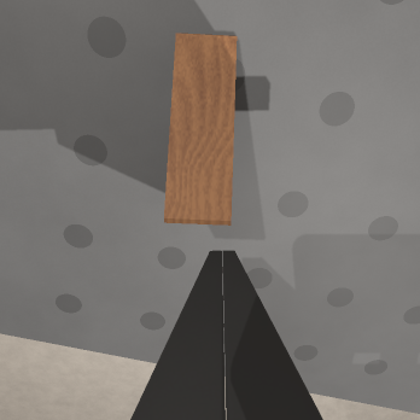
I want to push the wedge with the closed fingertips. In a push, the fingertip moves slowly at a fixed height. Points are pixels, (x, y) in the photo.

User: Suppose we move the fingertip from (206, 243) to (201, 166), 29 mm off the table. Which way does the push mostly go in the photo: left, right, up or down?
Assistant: up

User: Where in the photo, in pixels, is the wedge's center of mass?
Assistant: (202, 140)

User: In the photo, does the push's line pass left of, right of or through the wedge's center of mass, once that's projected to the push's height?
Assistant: Through it

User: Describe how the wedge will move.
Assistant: It slides along with almost no turn.
